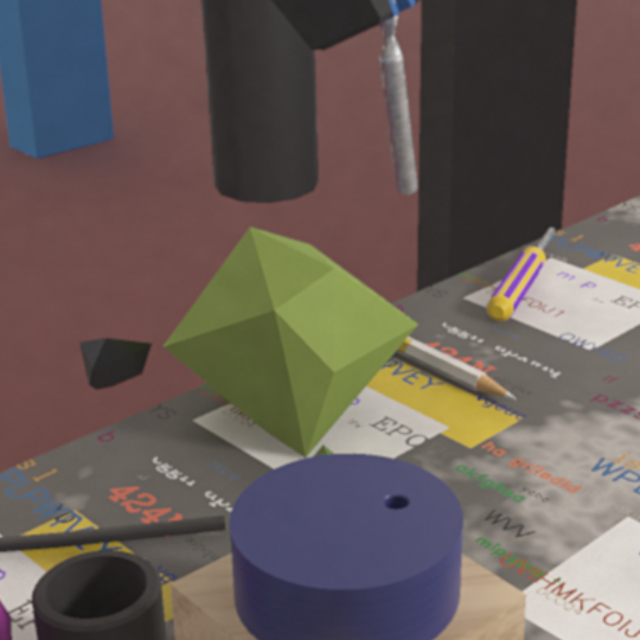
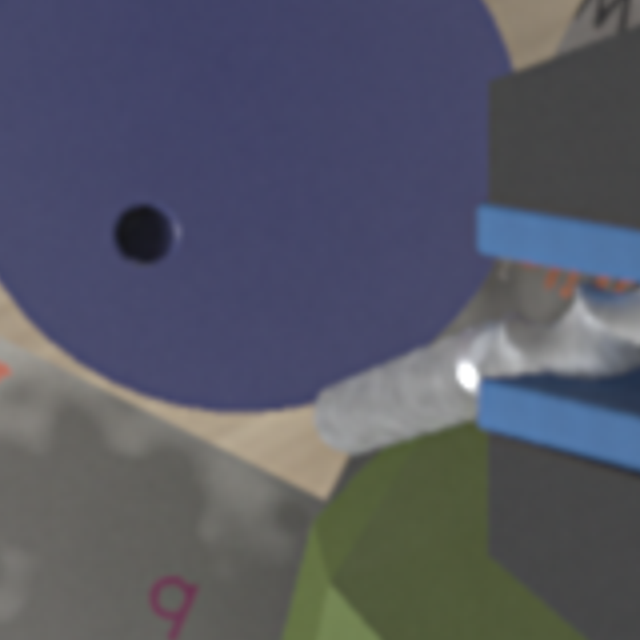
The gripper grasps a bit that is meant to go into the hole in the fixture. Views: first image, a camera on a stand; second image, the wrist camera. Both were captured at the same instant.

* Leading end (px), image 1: [406, 189]
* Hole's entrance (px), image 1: [396, 501]
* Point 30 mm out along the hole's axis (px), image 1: [397, 383]
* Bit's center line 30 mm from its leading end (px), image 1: [390, 57]
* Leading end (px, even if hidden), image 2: [346, 419]
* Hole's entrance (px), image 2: [145, 234]
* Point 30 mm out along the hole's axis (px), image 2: [216, 289]
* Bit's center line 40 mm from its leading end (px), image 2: [570, 338]
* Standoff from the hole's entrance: 73 mm
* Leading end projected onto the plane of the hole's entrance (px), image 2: [130, 243]
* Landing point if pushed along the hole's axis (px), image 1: [403, 501]
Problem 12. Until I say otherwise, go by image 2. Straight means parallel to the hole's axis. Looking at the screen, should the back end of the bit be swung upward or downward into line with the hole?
downward
